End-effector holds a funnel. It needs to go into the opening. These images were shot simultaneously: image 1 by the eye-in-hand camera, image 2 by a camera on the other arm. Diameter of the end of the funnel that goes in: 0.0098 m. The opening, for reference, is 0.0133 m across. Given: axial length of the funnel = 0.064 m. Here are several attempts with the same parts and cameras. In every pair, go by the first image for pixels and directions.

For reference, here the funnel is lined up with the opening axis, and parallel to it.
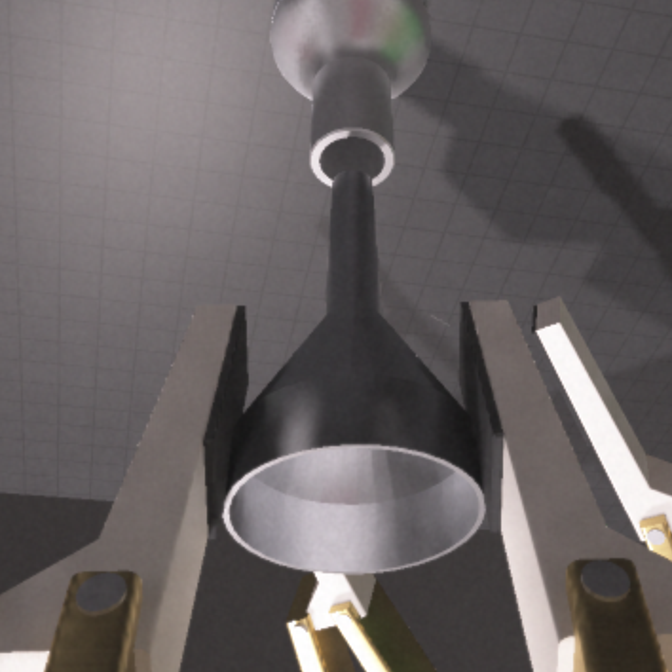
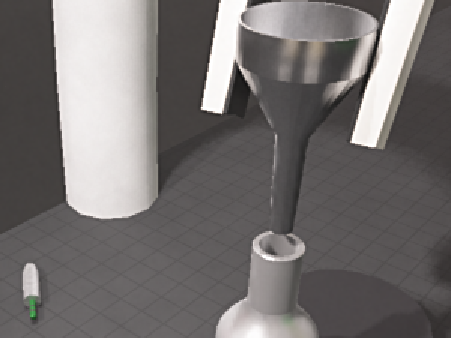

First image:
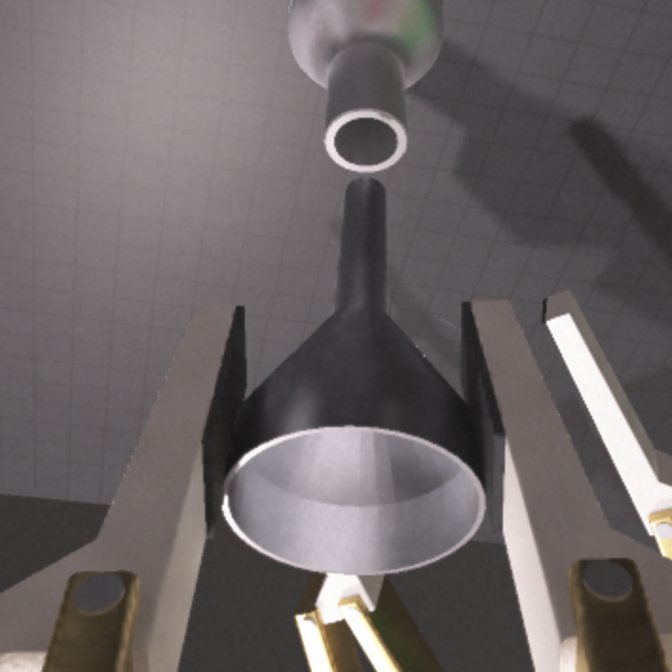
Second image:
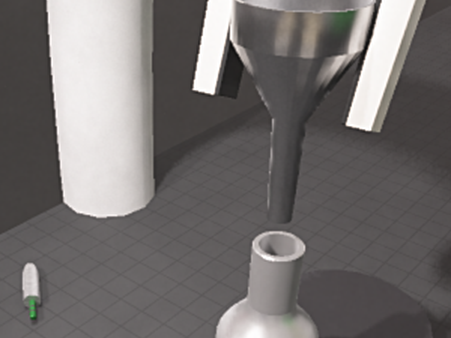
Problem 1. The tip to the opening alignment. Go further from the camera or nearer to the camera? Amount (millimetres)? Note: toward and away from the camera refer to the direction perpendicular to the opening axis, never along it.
Nearer, 2.7 mm
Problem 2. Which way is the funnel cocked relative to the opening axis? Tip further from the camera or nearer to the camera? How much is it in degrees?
Further, 2°
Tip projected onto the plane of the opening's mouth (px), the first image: [365, 152]

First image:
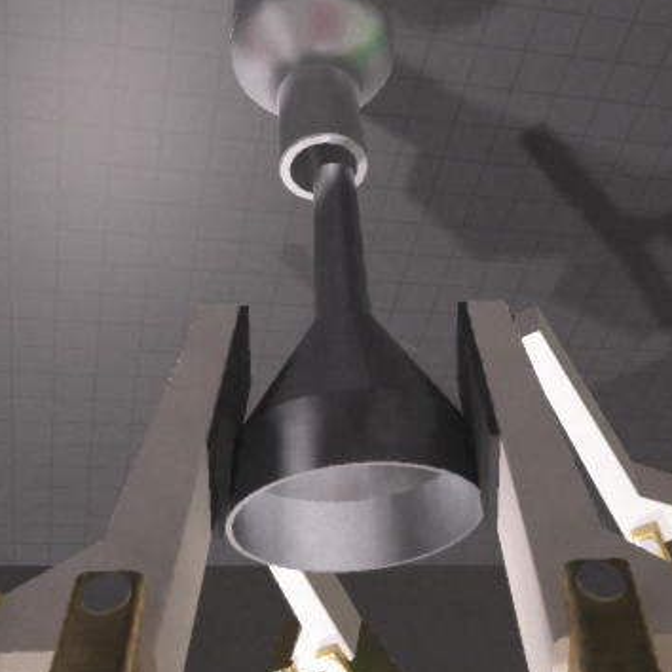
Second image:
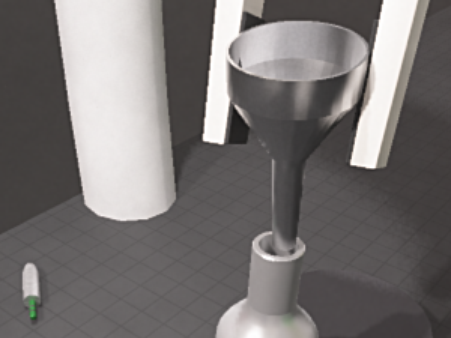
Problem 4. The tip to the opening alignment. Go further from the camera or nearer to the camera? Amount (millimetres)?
Nearer, 0.6 mm
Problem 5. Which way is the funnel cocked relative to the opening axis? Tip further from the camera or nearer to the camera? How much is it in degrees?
Nearer, 7°
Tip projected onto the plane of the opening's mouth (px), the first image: [333, 170]

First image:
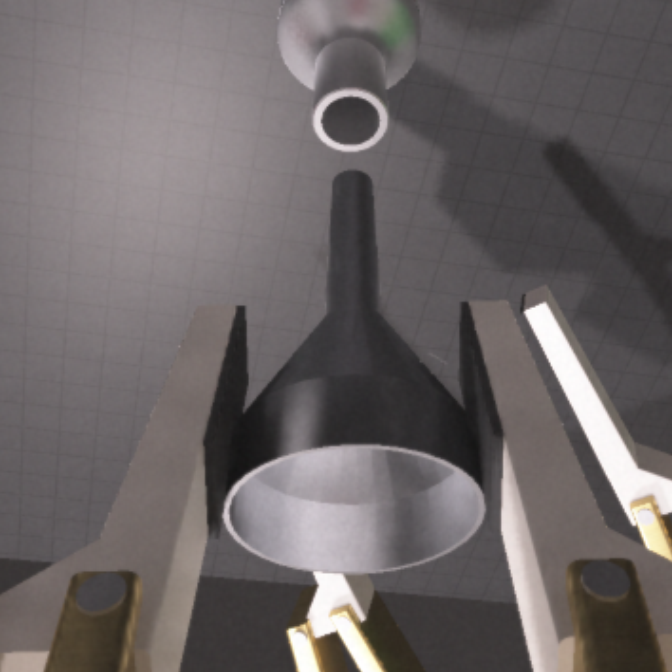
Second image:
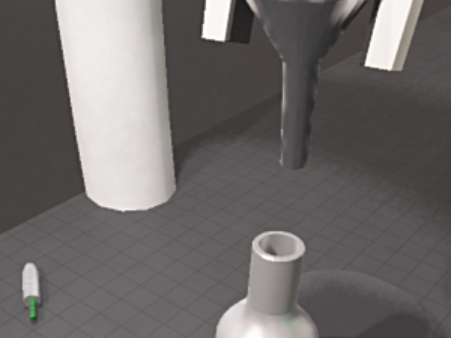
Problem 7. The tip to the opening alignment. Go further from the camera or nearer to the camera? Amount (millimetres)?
Further, 3.9 mm
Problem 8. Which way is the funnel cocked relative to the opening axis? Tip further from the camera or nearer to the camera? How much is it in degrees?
Nearer, 7°
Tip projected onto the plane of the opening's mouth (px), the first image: [351, 106]

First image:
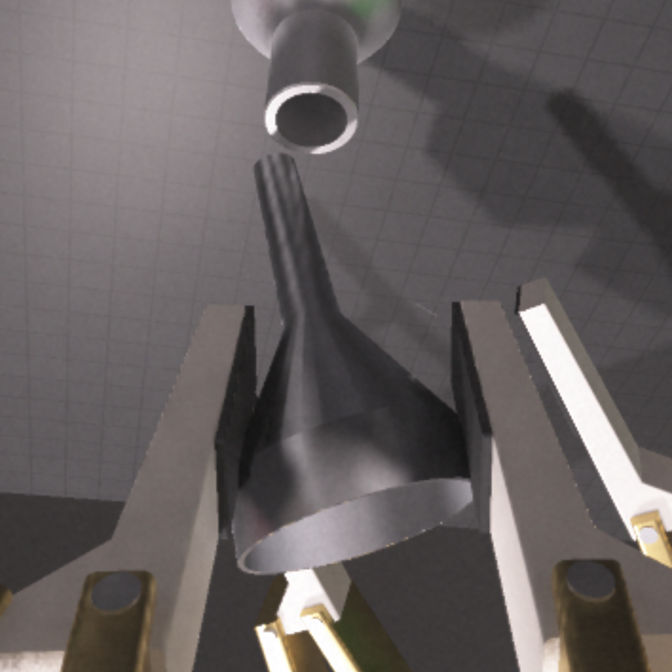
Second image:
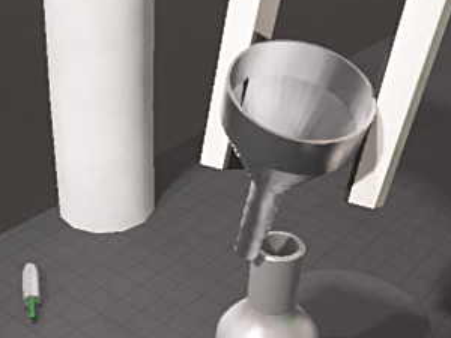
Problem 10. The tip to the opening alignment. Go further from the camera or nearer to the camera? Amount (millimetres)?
Nearer, 10.4 mm
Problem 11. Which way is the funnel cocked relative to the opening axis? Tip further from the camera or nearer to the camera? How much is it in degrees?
Nearer, 12°
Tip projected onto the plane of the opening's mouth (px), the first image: [274, 160]
